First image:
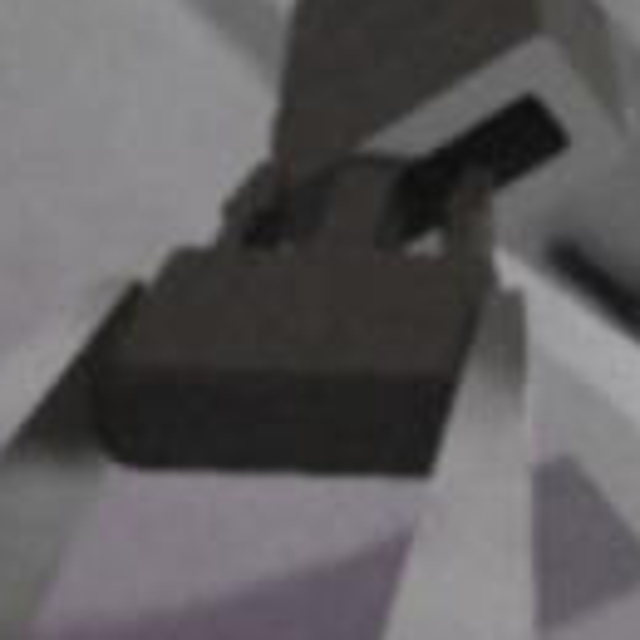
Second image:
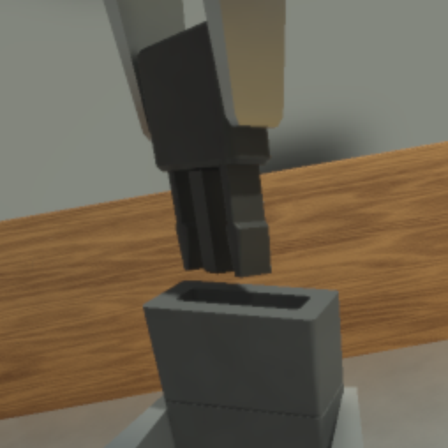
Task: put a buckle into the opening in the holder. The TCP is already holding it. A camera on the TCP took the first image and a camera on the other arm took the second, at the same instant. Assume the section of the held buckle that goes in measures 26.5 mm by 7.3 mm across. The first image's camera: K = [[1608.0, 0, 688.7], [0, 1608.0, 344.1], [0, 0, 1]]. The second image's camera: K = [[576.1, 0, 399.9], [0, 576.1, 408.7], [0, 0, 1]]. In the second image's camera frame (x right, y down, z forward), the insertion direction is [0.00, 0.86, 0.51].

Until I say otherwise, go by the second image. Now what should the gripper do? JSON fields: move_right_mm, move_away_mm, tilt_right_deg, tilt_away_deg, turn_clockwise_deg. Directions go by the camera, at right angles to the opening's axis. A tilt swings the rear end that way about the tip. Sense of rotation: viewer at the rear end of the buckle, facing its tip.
{"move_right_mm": 2.7, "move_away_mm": -6.7, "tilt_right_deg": 0, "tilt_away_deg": -10, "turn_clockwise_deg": -33}
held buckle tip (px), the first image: [376, 197]
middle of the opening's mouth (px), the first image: [447, 182]
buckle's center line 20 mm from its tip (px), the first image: [337, 292]
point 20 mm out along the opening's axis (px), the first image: [449, 290]
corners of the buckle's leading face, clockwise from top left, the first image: [257, 161], [491, 167], [494, 232], [265, 225]
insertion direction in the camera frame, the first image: [-0.13, -0.60, 0.79]
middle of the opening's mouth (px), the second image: [243, 298]
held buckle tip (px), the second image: [226, 271]
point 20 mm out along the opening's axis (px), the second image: [229, 197]
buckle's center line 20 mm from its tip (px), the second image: [211, 169]
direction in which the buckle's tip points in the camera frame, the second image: [0.04, 0.93, 0.36]
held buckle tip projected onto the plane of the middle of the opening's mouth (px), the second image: [228, 289]
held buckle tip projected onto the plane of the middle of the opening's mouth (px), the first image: [377, 177]
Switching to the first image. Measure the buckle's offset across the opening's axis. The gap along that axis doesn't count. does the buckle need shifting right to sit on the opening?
yes
